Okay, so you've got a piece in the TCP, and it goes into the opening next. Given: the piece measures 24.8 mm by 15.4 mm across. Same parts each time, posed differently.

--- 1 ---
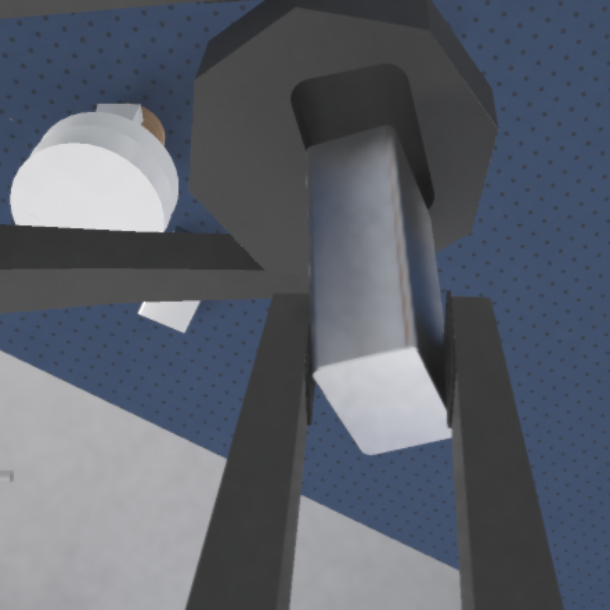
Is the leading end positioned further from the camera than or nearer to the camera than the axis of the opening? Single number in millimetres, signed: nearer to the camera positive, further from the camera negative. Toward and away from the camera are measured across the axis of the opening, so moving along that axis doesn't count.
-5.1

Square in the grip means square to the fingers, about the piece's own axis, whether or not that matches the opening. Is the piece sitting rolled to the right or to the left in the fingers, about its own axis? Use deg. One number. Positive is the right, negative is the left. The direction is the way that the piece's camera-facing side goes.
-18

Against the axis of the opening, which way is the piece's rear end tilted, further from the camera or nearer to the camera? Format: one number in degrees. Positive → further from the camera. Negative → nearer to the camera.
+13

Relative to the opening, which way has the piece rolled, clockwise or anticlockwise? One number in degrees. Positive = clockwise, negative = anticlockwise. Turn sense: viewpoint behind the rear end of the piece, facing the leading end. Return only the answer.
-5
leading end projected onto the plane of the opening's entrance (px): (371, 176)

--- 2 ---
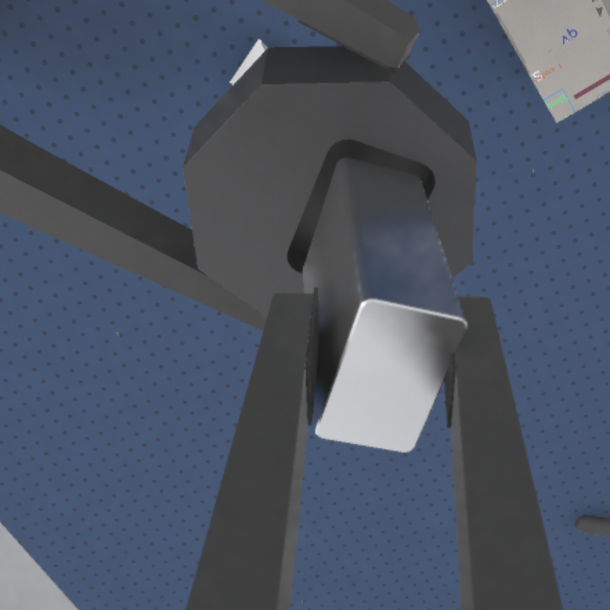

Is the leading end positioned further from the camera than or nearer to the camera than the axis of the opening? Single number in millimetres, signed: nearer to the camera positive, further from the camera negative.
+0.5

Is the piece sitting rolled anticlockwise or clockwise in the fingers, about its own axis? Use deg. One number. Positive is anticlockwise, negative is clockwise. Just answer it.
-17

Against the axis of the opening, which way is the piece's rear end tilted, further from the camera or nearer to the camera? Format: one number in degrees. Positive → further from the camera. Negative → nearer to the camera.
-3

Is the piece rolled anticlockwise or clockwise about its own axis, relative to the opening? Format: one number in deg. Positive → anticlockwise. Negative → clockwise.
+3
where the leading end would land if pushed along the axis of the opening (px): (360, 217)

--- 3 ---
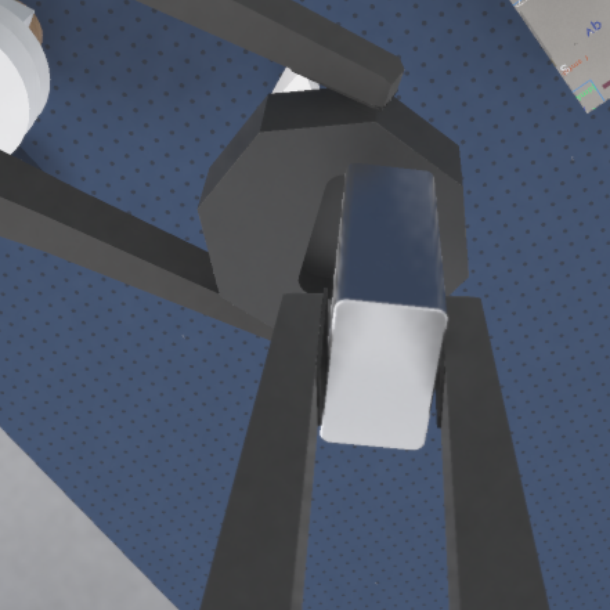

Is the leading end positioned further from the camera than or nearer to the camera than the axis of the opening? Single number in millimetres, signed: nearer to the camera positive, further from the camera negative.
+12.9

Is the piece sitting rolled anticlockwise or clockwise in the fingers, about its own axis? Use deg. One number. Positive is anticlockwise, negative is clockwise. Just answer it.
-6

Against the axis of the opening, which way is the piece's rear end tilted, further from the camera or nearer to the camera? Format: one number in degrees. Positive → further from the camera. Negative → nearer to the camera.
-6

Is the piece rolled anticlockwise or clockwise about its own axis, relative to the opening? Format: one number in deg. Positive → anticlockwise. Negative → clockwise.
+10
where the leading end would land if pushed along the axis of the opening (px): (383, 190)

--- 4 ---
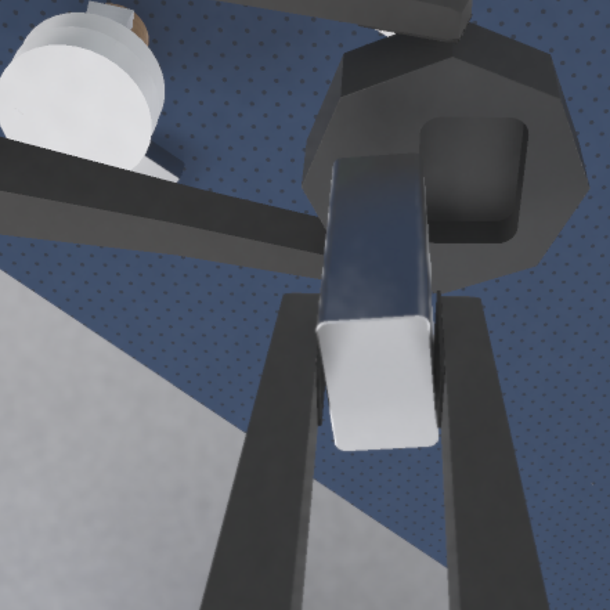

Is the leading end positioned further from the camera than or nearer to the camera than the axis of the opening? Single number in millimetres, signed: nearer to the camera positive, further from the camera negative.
+5.0

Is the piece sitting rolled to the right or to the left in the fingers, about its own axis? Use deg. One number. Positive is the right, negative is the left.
-6

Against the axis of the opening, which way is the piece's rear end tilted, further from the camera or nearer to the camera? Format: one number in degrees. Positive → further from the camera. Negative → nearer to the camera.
-6

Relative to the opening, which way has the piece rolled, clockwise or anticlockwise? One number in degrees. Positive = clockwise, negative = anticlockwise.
-5
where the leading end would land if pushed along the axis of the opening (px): (384, 165)
